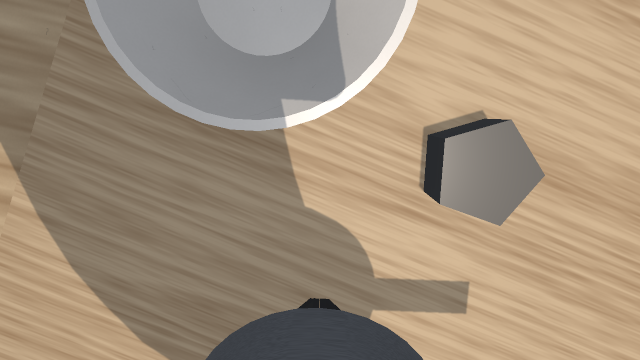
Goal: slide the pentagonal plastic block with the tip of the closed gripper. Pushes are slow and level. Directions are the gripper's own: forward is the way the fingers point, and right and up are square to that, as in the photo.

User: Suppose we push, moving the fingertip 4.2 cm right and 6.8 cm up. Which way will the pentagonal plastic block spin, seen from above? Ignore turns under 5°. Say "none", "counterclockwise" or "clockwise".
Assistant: clockwise
